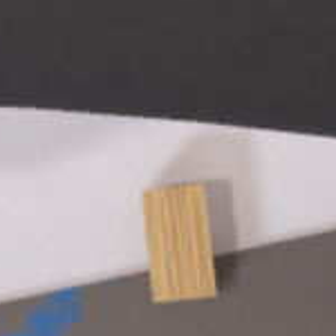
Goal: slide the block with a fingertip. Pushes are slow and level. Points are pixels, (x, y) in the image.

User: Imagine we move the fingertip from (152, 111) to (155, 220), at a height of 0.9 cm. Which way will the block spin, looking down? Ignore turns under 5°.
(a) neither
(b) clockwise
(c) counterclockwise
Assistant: c
